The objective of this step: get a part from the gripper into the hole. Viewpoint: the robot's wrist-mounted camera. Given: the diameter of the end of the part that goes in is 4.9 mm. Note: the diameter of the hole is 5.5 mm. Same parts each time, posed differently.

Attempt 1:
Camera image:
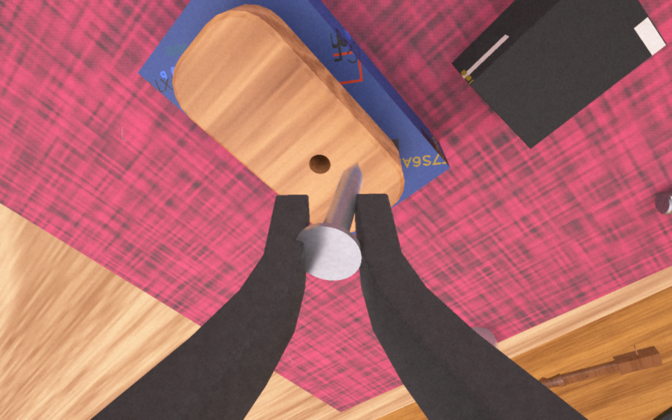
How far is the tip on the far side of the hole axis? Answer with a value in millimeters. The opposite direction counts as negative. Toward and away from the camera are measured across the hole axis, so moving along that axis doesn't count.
-5.8
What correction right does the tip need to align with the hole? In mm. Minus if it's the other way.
-8.9
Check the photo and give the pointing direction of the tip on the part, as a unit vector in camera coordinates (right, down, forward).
[0.19, -0.54, 0.82]

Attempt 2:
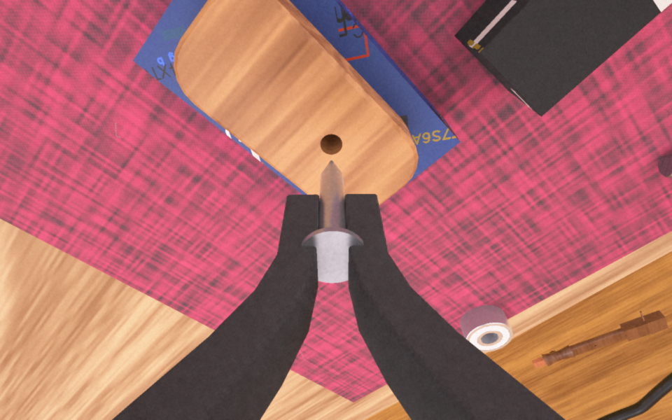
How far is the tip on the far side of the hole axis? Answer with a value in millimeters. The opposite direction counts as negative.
0.0
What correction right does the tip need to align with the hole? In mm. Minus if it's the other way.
0.0
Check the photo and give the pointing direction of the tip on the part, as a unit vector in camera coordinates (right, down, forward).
[-0.02, -0.57, 0.82]

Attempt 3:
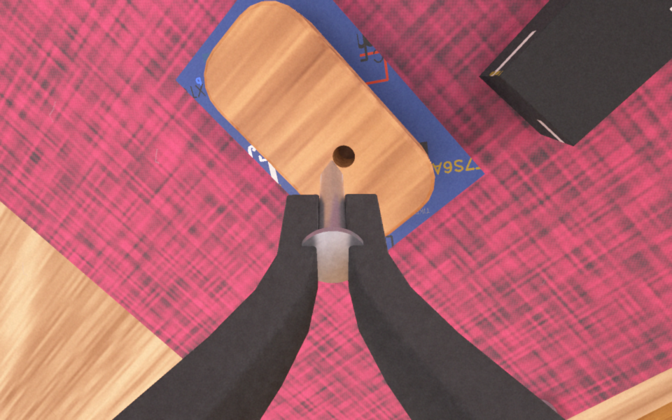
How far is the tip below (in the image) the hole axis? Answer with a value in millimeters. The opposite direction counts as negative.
-0.1
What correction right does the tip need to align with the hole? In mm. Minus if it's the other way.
+2.0
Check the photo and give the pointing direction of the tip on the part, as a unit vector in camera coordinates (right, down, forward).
[-0.02, -0.57, 0.82]

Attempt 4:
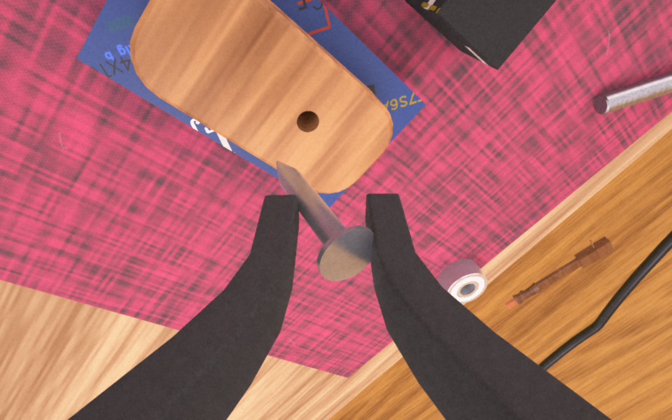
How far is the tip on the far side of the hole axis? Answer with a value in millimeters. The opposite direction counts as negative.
+1.9
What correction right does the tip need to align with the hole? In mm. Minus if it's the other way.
+9.5
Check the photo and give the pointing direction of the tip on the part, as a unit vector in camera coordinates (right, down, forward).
[-0.47, -0.56, 0.69]

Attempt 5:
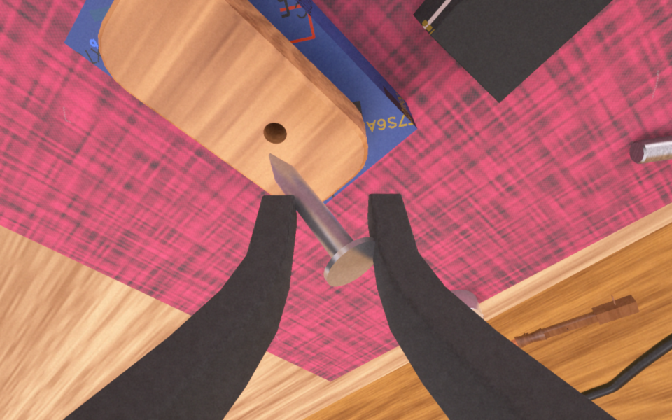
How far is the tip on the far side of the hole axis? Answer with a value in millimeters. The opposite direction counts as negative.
-0.1
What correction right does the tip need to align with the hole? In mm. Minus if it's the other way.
0.0
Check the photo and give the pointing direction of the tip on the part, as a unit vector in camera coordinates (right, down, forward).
[-0.53, -0.64, 0.55]

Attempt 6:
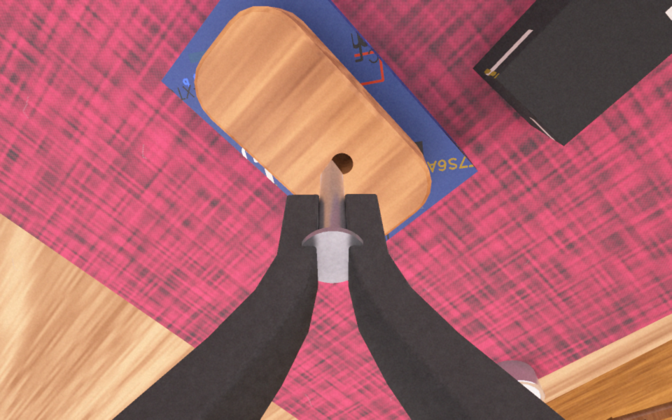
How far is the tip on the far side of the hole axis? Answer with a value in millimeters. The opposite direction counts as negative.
-2.2
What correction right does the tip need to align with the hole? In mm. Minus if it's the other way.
+2.5
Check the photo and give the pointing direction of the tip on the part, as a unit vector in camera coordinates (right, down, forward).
[-0.02, -0.57, 0.82]

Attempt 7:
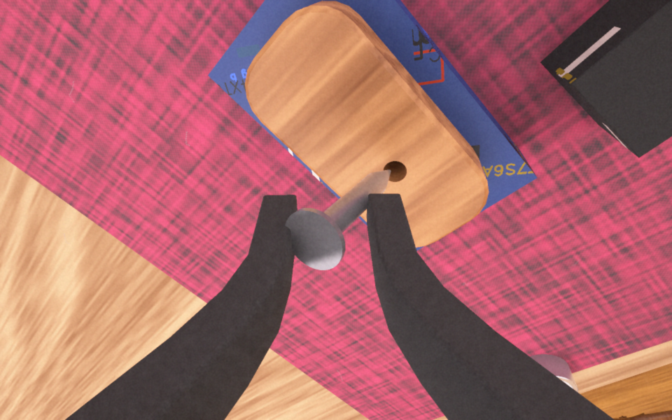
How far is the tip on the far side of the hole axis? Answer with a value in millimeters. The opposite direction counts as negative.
-1.8
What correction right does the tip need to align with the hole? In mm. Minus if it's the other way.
+1.3
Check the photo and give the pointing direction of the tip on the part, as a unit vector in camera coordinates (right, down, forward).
[0.48, -0.42, 0.77]
